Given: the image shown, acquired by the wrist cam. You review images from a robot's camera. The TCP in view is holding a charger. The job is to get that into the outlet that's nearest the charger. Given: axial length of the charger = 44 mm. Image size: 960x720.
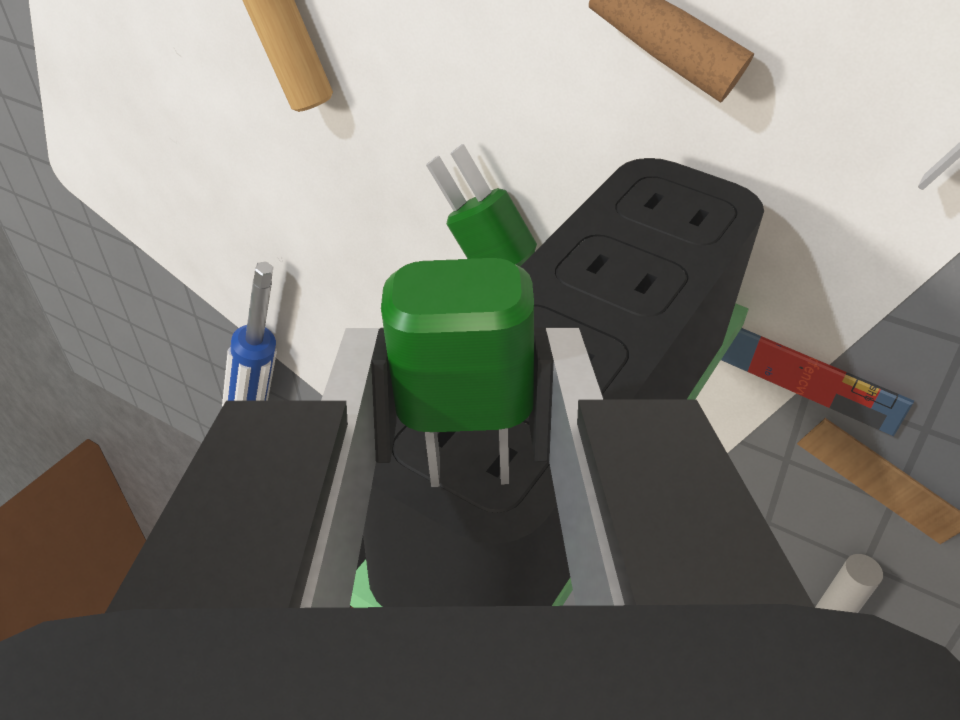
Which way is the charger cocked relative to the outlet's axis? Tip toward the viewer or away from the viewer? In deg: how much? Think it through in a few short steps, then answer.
If it were straight, the charger would be seen about 37° from end-on
It's seen about 40° from end-on
Its tail end leans 40 - 37 = 3° away from the viewer, so its tip points toward the viewer
=> 3° toward

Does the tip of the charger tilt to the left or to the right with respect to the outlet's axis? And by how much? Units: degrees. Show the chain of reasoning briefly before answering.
Tip at (470, 473)
30 mm back along its center line: (461, 353)
If it were straight, that would be at (473, 359)
The difference has a component of 12.7 px to the left
At about 6.19 px/mm, that's 12.7 / 6.19 = 2.1 mm
Its tail end leans asin(2.1 / 30) = 4° that way, so its tip points to the right
=> 4° right

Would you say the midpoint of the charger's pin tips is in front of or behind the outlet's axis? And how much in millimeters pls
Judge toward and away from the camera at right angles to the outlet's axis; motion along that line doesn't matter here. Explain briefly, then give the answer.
Tip at (470, 473), outlet at (474, 446)
Gap along the axis ≈ 1.8 mm
Pushed straight in, it lands at (470, 479)
Its miss has a component of 32.4 px toward the viewer
Scale that way ≈ 4.19 px/mm
Offset = 32.4 / 4.19 = 7.7 mm
=> 7.7 mm in front

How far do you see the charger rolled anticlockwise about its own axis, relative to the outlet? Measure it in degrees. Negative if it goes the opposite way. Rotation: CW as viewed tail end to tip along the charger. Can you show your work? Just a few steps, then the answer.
Across its tip, its midline runs from (431, 474) to (508, 472)
Matched to the outlet, that would run from (438, 458) to (502, 489)
So it's rolled about 34° anticlockwise
=> 34

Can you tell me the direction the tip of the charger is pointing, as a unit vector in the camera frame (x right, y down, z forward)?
[0.04, 0.74, 0.67]
